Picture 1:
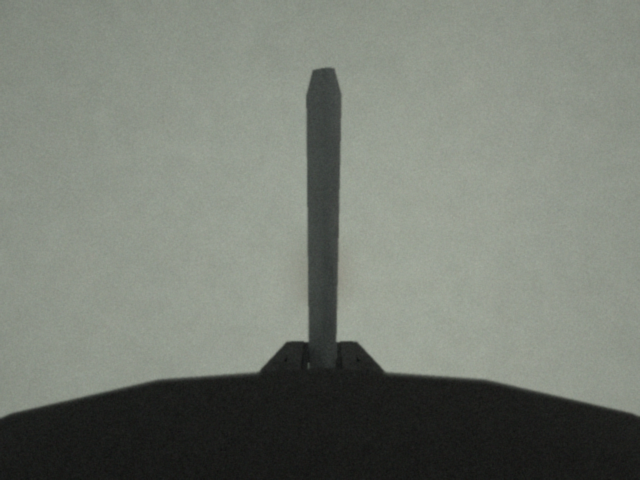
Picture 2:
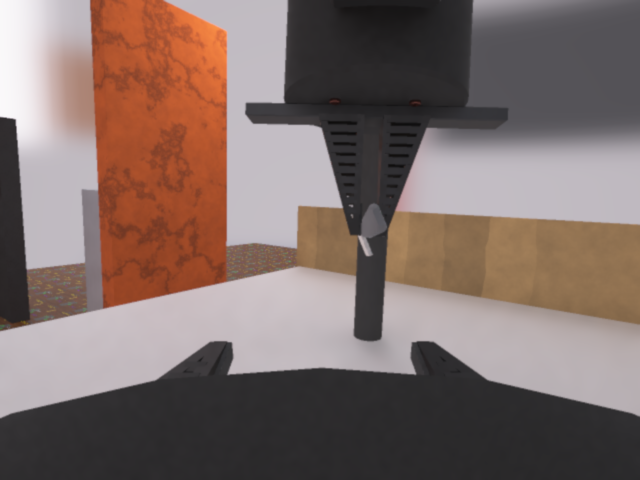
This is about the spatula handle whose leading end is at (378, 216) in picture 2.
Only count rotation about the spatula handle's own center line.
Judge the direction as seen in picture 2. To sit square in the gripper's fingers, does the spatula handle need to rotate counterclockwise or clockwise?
clockwise
